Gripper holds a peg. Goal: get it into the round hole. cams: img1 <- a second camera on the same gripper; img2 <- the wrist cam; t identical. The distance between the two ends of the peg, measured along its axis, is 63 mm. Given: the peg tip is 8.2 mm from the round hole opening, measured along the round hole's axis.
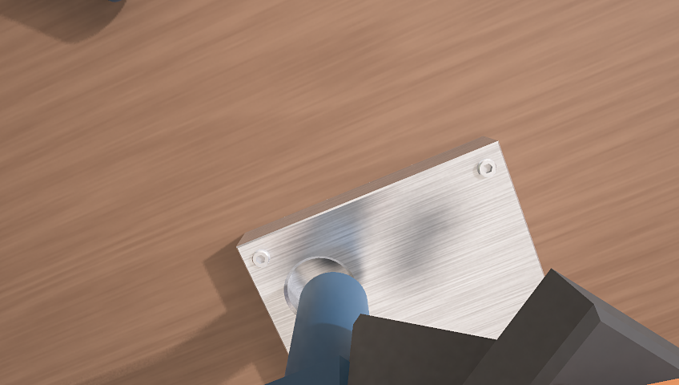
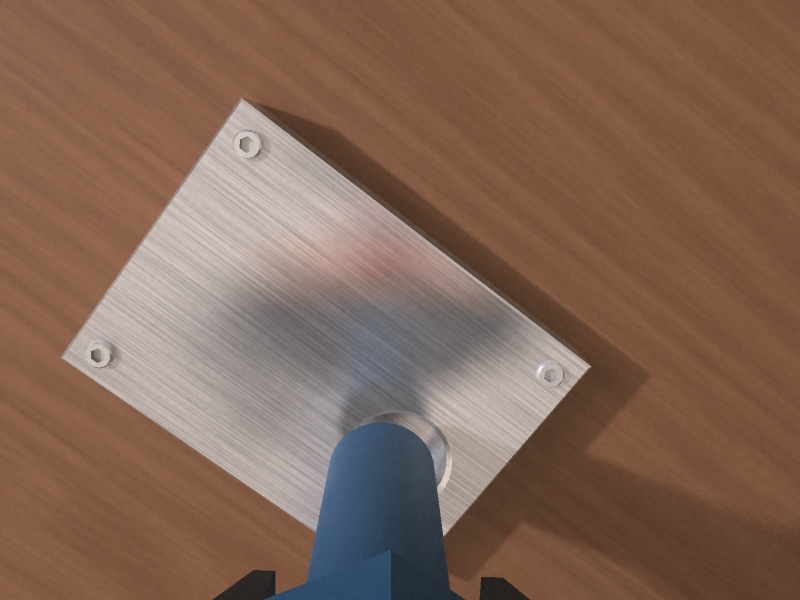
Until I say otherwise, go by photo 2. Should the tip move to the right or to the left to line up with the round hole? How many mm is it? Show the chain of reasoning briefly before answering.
Tip at [381, 467], round hole at [396, 462]
Gap along the axis ≈ 8.2 mm
Pushed straight in, it lands at [382, 447]
Its miss has a component of 13.9 px to the left
Scale that way ≈ 5.37 px/mm
Offset = 13.9 / 5.37 = 2.6 mm
Final answer: 2.6 mm right

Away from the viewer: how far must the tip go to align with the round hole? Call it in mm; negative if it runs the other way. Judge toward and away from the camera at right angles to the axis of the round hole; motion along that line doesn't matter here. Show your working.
Photo 2: tip at [381, 467], round hole at [396, 462]
Photo 1: tip at [333, 301], round hole at [320, 290]
Let g be the gap along the axis, d the offset away from photo 2's camera, and s the offset to the right in photo 2
s ≈ -2.6 mm
In photo 2 it looks 0.7 mm out along the axis: 0.42 g + 0.91 d + 0.02 s = 0.7
In photo 1 it looks 2.4 mm out along the axis: 0.41 g - 0.38 d + 0.83 s = 2.4
Solving: g = 8.3 mm, d = -3.0 mm
Final answer: 3.0
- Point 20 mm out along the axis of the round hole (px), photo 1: [316, 325]
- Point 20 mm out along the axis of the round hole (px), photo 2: [396, 517]
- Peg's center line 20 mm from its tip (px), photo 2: [379, 526]
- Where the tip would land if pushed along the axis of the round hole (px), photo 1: [333, 288]
